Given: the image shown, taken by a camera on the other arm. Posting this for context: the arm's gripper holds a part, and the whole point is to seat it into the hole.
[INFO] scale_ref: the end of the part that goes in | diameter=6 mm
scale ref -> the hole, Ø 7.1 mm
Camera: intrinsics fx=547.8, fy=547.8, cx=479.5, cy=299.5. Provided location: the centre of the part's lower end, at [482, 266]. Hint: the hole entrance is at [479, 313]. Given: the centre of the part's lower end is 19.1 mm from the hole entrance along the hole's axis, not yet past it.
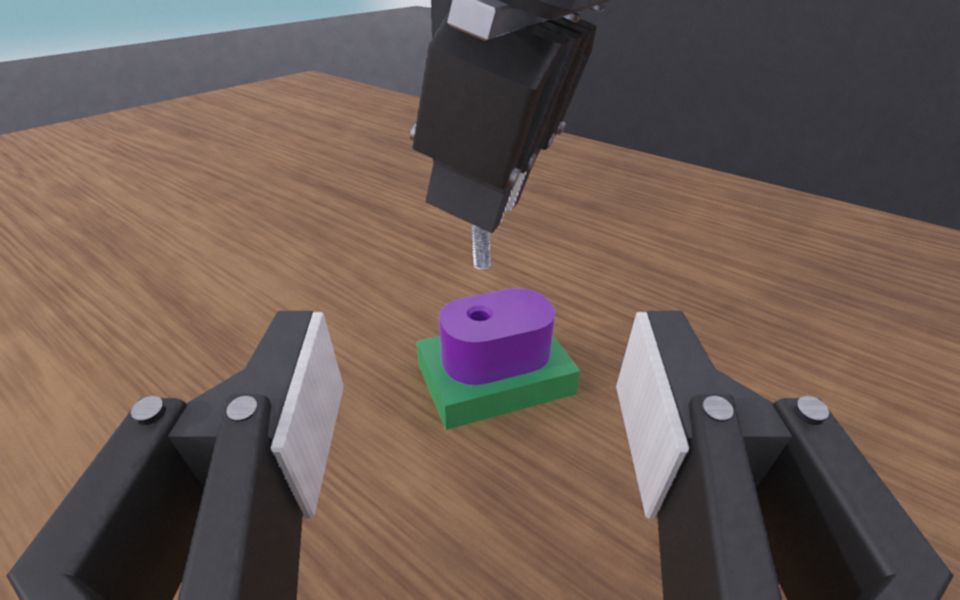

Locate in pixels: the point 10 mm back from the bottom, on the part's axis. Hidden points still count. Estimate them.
[481, 240]
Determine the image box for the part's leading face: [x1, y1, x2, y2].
[474, 262, 490, 269]
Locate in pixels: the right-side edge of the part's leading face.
[490, 265]
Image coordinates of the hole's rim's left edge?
[470, 313]
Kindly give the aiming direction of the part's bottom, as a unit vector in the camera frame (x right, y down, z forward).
[0.04, 0.86, 0.51]
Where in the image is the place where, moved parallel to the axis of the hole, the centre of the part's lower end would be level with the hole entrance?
[481, 309]
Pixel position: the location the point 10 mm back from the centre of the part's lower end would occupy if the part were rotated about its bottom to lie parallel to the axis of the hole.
[482, 241]
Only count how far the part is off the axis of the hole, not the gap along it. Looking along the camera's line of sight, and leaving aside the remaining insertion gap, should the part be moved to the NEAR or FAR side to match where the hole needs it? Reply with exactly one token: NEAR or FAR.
NEAR
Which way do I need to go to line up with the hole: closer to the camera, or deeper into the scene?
Closer to the camera.
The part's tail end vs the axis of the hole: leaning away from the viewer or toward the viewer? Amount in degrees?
4 degrees away
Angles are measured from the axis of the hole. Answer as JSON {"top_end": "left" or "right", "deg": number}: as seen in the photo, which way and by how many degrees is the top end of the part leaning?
{"top_end": "left", "deg": 3}
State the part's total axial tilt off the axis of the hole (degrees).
5
